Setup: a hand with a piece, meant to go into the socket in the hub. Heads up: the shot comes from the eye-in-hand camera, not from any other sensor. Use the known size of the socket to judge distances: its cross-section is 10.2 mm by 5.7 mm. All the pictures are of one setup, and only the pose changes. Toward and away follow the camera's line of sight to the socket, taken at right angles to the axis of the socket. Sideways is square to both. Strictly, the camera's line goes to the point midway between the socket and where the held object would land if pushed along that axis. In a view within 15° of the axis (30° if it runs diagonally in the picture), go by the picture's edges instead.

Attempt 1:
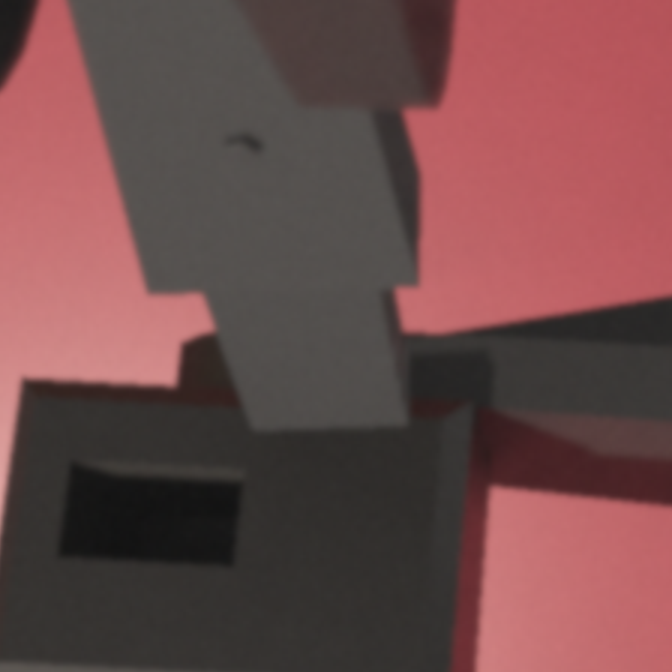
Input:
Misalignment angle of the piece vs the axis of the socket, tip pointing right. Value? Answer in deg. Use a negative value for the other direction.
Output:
0
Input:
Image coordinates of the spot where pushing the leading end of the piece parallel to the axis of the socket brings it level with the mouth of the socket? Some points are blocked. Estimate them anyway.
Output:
(334, 398)

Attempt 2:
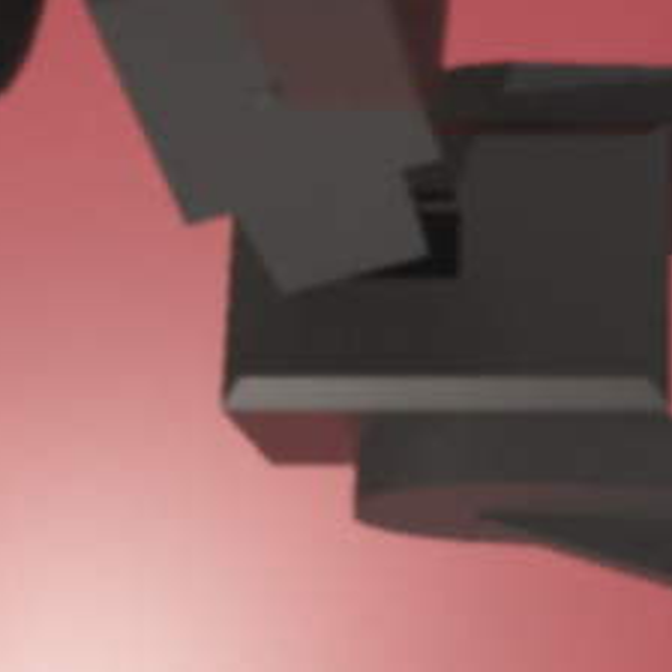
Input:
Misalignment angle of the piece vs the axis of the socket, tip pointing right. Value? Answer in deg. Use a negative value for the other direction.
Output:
0
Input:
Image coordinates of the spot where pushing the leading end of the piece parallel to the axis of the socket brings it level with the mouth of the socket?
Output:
(348, 242)

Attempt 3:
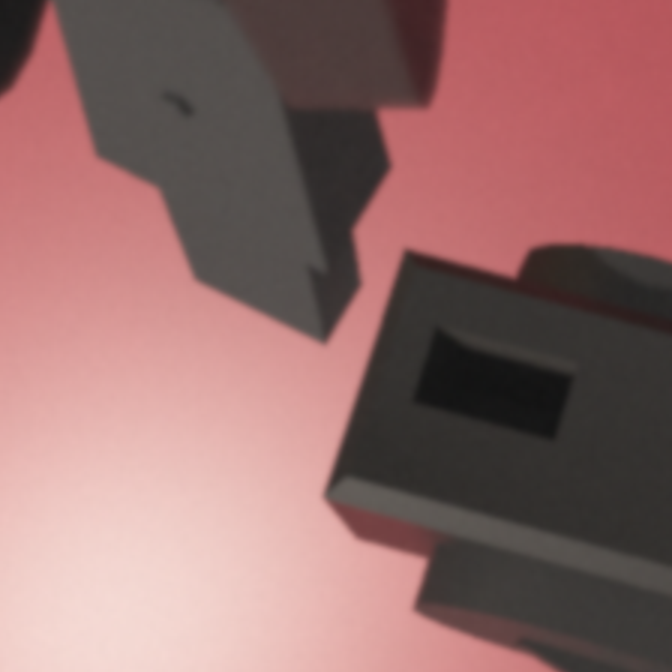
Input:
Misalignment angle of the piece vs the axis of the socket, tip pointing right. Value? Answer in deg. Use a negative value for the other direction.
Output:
-5
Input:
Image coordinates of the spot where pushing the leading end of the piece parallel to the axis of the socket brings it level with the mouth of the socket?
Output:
(321, 356)

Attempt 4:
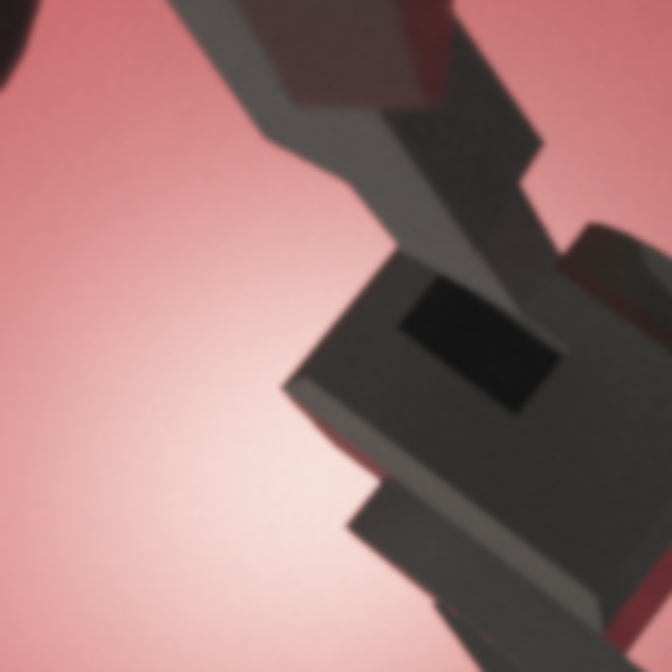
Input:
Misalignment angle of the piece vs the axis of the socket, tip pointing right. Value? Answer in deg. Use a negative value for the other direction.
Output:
5
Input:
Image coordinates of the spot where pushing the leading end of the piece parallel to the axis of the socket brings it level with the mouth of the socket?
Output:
(503, 306)
